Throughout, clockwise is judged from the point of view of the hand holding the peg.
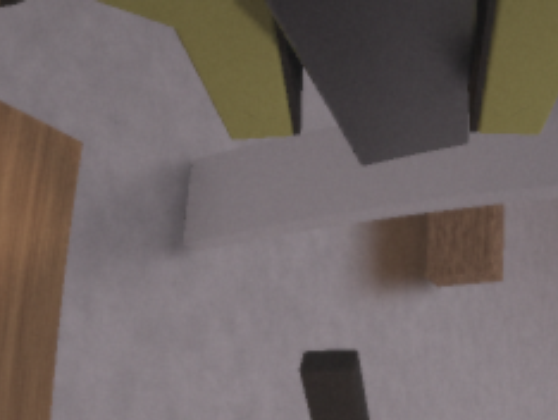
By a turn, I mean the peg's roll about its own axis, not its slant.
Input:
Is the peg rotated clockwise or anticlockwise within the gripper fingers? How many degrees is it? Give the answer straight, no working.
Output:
anticlockwise, 12°
